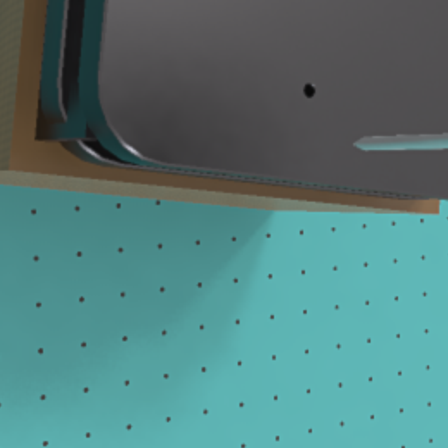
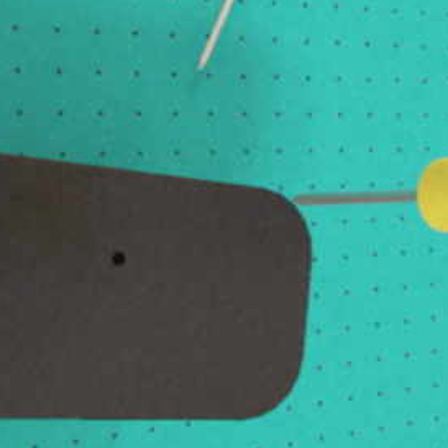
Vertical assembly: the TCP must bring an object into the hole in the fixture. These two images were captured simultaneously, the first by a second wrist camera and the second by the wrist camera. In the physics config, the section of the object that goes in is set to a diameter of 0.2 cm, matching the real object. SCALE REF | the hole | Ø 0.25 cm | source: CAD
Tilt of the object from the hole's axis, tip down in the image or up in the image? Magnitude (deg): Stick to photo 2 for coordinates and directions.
0°
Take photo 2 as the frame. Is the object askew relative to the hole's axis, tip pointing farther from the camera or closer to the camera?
closer
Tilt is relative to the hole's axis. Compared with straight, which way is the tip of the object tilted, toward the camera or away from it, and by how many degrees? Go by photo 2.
Toward the camera, 4°
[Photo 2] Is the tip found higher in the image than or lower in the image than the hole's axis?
higher
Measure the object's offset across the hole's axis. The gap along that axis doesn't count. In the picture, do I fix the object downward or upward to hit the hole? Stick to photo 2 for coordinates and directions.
Fix it downward in the picture.
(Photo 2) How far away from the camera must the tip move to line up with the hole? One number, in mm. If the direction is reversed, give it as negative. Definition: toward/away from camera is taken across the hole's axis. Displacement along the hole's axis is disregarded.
-16.0
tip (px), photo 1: x=354, y=143
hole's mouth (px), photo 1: x=309, y=90
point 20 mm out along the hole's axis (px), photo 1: x=380, y=84
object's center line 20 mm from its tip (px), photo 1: x=435, y=141
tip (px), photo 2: x=291, y=199
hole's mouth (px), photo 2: x=119, y=258
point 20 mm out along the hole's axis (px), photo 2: x=166, y=262
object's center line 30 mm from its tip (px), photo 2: x=406, y=196
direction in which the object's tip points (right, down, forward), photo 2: [-0.63, 0.00, 0.78]
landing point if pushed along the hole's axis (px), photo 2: x=201, y=201
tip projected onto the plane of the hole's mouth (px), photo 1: x=233, y=148
